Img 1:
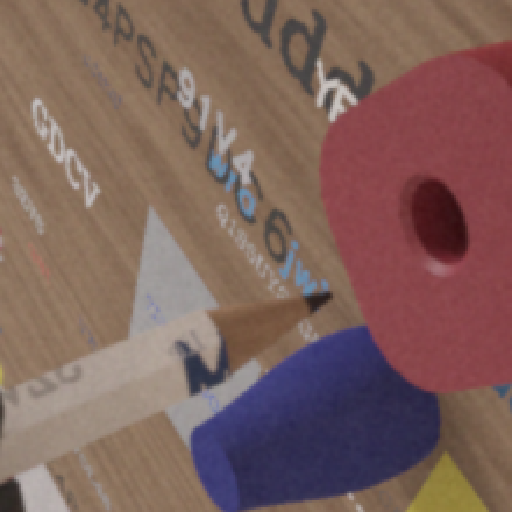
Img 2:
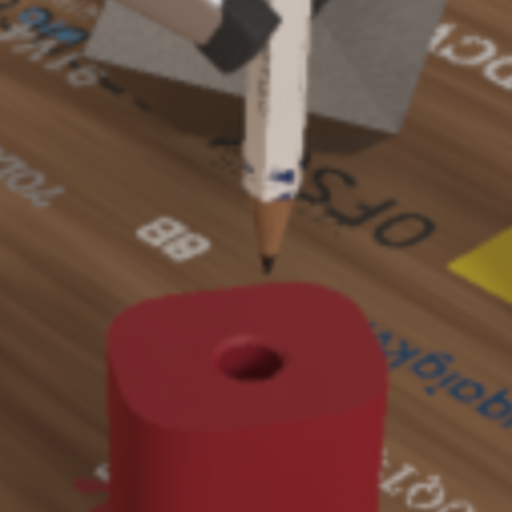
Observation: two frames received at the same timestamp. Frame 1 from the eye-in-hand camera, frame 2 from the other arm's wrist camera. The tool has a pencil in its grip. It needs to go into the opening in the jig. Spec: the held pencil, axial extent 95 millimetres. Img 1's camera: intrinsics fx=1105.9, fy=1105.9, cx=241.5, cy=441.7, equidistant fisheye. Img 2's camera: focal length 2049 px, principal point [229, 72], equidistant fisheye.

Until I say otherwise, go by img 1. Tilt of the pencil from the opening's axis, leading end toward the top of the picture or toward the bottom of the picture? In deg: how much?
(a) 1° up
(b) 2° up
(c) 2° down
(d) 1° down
b

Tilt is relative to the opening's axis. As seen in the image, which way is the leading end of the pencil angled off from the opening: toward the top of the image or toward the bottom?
top
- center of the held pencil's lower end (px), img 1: [331, 294]

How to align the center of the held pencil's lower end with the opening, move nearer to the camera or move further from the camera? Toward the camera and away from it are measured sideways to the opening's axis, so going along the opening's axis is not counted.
nearer

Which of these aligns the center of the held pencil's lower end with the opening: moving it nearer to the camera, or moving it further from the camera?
nearer
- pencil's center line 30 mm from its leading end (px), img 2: [277, 57]

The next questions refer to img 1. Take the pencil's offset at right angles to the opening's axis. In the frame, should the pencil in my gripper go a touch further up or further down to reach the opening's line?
up

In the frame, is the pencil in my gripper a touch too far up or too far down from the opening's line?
down
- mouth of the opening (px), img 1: [432, 225]
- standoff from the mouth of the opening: 11.0 mm
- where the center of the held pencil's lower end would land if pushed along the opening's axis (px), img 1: [427, 259]
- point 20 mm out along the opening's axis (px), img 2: [254, 226]
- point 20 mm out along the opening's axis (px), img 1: [244, 291]
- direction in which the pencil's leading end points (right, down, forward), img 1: [0.84, -0.40, 0.37]
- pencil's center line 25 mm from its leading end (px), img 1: [73, 405]

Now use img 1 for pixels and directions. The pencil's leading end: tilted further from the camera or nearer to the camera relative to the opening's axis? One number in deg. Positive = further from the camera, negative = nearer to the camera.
-1
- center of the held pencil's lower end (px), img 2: [267, 272]
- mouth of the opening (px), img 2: [250, 357]
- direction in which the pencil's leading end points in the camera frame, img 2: [-0.03, 0.89, 0.46]
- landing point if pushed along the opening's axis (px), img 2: [264, 342]
